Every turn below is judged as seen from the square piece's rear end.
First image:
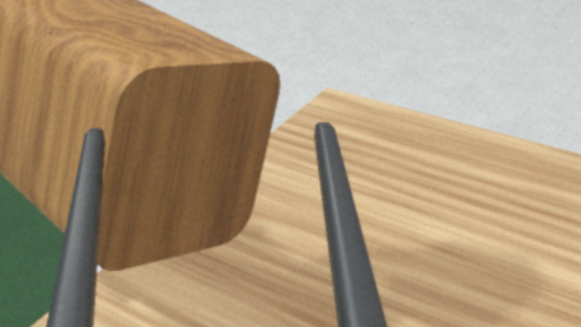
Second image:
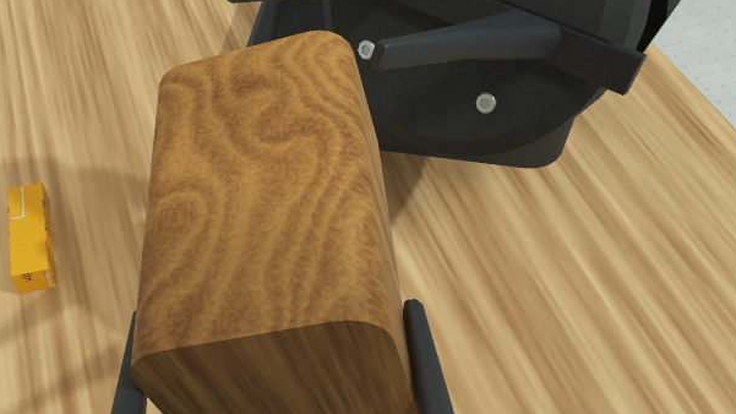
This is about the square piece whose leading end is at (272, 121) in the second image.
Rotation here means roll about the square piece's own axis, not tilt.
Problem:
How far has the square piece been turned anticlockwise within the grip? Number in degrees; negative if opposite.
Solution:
15.2
